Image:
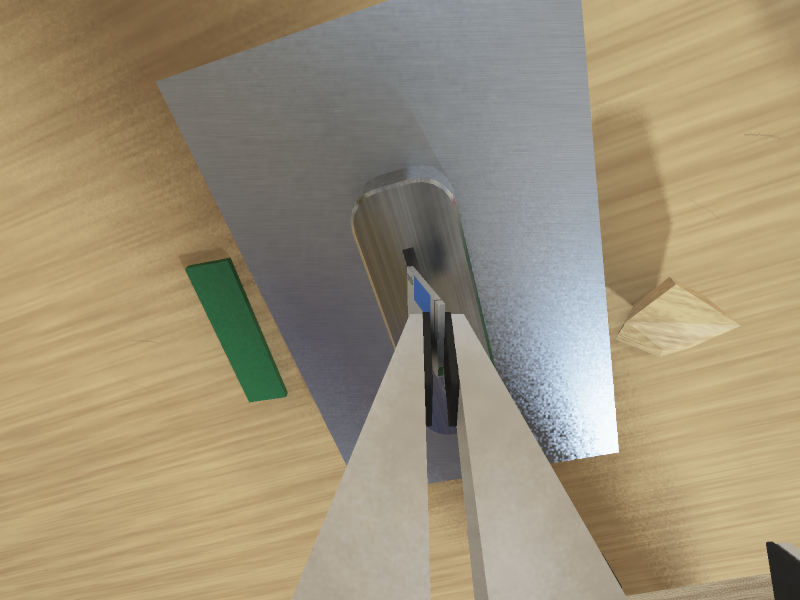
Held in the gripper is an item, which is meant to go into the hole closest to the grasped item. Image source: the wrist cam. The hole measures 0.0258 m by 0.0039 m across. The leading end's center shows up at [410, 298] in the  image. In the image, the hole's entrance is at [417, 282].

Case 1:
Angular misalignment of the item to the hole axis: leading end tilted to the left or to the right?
left

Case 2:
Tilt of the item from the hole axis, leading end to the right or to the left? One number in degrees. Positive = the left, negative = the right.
16.9

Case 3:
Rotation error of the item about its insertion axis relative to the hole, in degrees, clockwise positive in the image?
+15.4

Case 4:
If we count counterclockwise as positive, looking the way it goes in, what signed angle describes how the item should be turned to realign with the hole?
15.4°

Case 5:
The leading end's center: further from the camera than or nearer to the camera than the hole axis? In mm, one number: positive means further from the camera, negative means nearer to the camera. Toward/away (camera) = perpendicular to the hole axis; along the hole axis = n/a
5

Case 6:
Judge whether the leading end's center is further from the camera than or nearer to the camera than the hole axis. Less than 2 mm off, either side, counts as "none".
further

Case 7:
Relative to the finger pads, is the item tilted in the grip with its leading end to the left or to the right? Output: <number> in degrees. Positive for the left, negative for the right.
16.7

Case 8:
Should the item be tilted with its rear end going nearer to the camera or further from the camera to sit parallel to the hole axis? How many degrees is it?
5.3° further

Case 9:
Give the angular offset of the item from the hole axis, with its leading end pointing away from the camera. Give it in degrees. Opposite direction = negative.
5.3

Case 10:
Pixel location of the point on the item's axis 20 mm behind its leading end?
[428, 323]

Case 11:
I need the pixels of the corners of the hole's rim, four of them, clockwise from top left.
[402, 250], [413, 247], [432, 311], [421, 313]

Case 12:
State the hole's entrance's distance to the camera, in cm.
16.2 cm

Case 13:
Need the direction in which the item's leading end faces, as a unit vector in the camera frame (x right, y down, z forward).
[-0.26, -0.40, 0.88]

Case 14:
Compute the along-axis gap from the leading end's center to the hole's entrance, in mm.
3

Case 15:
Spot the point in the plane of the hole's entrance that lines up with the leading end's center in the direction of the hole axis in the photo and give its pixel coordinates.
[410, 294]
